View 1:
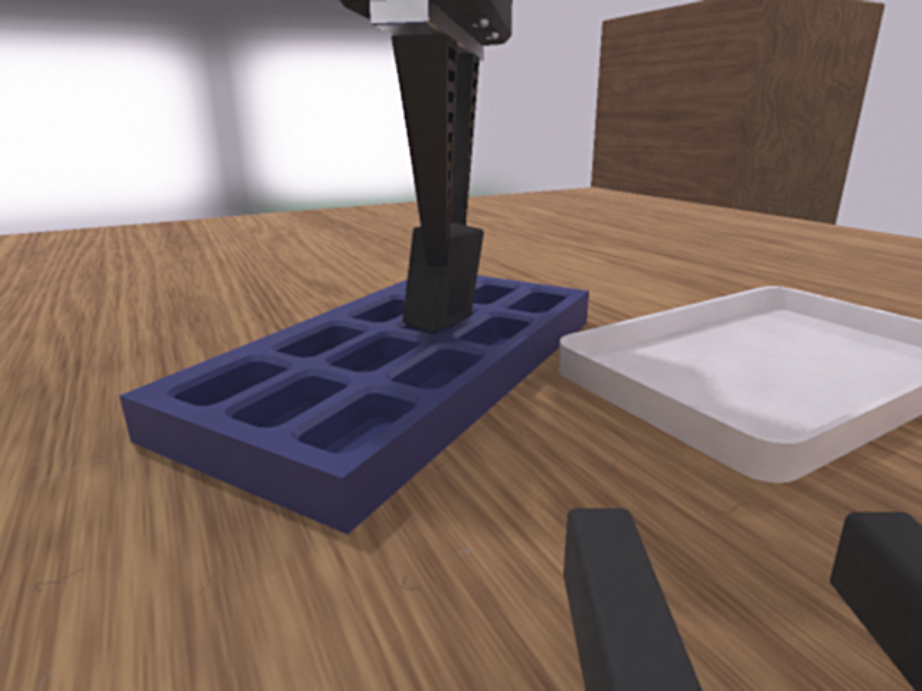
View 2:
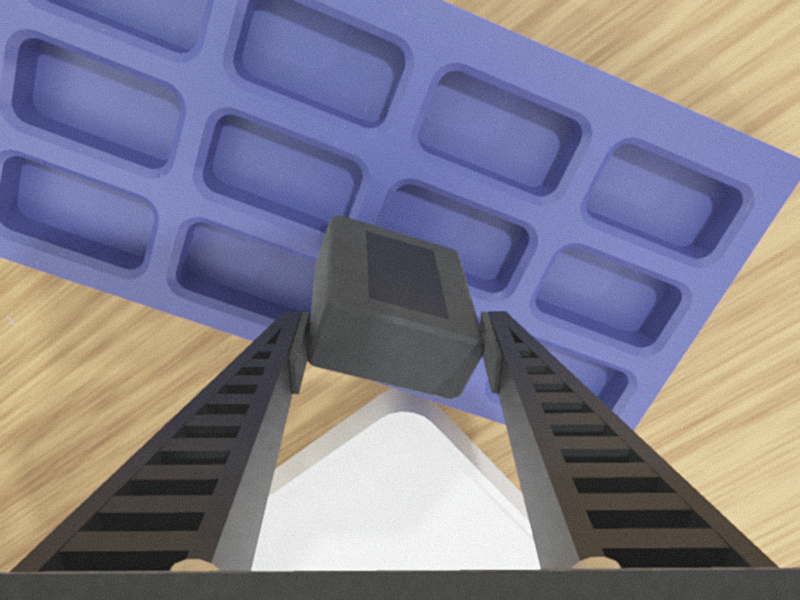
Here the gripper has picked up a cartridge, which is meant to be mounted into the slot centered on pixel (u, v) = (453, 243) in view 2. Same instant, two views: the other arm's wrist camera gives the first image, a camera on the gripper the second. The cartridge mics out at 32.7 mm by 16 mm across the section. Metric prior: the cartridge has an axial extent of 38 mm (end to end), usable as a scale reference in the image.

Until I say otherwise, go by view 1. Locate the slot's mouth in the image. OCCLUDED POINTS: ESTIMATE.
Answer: (439, 316)

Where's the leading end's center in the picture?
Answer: (437, 320)

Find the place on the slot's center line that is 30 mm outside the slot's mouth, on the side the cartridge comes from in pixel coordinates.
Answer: (437, 249)

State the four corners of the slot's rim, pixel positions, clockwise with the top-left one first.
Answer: (397, 325), (442, 302), (478, 308), (435, 333)

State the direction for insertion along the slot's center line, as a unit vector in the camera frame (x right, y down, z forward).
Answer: [0.01, 0.93, 0.37]

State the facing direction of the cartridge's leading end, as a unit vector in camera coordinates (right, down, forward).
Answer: [-0.14, 0.93, 0.33]

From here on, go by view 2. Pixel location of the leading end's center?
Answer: (387, 258)

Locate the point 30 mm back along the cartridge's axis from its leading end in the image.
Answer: (394, 331)

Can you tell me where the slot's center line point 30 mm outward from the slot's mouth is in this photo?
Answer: (465, 292)

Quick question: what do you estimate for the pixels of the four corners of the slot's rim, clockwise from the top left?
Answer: (399, 180), (536, 233), (502, 300), (371, 252)

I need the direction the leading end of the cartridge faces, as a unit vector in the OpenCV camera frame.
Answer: [-0.07, -0.55, 0.84]

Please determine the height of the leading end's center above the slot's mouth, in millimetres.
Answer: 4.1 mm

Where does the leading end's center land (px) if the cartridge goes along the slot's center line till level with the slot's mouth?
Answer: (387, 253)

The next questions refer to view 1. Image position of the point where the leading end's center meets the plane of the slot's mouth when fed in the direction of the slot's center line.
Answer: (437, 329)

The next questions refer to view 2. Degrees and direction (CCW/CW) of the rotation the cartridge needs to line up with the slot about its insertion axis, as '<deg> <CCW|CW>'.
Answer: 1.5 CW

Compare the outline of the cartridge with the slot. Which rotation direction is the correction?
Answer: Clockwise

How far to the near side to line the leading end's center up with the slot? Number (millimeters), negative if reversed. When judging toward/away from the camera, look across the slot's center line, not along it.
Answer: 0.8

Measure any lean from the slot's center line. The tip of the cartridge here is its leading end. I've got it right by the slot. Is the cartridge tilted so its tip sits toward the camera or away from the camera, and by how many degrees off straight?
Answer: Tip toward the camera, 8.7°

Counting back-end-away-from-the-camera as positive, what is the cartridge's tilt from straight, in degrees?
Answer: 8.7 degrees

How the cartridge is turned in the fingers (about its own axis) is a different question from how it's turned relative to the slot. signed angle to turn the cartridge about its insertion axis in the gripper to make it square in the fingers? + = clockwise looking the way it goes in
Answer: -20.2°

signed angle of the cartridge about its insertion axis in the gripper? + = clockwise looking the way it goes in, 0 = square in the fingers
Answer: +20.2°

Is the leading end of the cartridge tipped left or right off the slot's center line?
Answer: left

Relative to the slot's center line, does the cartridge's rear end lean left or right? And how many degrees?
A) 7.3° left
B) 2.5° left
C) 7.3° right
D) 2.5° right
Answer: D

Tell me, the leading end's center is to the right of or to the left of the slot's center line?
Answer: left

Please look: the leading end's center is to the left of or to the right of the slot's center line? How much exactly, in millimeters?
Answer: left, 16.5 mm

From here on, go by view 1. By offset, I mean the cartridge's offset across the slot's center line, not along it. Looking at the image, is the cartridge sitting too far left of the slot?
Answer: Yes

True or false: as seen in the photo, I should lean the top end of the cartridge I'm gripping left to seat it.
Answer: True
